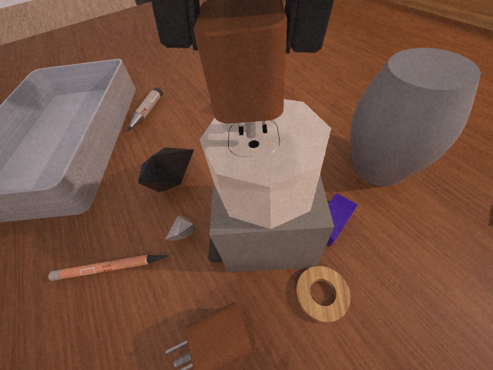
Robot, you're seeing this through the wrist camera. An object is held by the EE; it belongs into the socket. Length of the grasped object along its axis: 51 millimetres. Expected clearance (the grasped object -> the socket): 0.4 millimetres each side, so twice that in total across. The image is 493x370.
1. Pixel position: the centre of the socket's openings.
[253, 136]
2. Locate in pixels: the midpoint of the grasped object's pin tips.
[251, 128]
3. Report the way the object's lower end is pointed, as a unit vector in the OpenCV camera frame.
[0.09, 0.59, 0.80]
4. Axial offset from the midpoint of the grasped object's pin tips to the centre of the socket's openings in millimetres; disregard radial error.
5.1 mm
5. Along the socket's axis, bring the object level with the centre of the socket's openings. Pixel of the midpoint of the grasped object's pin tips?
[251, 135]
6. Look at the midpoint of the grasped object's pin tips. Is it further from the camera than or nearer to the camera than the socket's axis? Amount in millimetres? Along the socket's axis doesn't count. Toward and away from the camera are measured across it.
Further, 0.7 mm
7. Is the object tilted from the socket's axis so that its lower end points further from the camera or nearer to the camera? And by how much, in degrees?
0°
